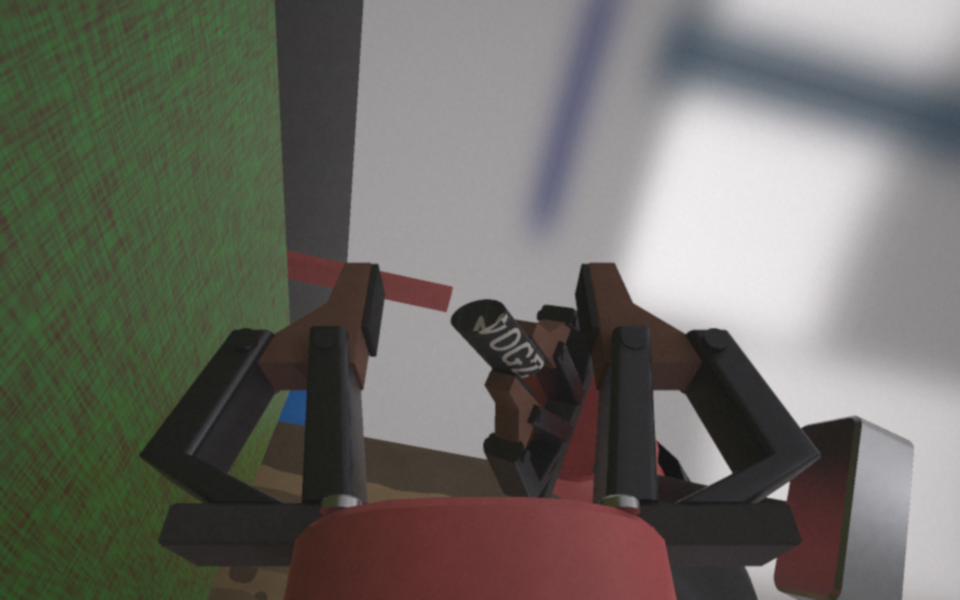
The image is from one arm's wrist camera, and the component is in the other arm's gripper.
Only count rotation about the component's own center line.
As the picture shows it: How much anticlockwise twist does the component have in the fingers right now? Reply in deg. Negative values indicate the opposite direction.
18
